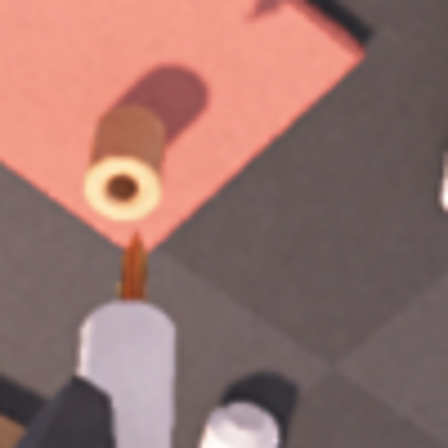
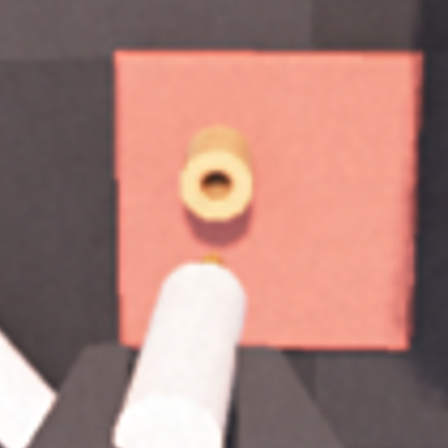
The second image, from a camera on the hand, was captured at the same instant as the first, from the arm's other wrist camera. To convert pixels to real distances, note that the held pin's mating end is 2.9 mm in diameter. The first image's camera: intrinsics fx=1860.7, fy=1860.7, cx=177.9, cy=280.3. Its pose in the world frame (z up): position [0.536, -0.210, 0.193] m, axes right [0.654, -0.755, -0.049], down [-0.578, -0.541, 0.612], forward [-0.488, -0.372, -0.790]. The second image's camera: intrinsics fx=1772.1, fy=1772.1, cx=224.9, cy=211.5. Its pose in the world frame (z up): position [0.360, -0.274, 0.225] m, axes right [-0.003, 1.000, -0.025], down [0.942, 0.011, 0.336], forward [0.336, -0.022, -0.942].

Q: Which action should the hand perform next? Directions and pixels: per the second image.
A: Tilt the held pin's tail end 3° right, pivoting on its tip. Shift the held pin 0.5 mm left and 4.1 mm closer to the camera. Then slide it straight in.

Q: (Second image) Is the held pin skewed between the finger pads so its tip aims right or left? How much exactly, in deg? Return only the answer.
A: 6° right

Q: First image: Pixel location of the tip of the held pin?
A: (136, 232)

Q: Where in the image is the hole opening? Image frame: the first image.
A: (122, 190)

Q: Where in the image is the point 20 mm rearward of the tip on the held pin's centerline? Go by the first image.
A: (127, 357)

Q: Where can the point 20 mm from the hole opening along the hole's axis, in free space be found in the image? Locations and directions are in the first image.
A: (109, 295)

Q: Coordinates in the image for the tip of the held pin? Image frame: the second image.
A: (214, 254)

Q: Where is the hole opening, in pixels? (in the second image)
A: (216, 187)

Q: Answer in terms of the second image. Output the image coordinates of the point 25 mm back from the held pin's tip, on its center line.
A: (195, 332)

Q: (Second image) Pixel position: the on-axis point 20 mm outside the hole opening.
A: (211, 243)

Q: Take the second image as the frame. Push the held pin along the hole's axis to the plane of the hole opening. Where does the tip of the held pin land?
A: (217, 218)

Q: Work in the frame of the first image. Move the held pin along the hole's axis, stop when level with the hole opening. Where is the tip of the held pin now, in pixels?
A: (144, 168)
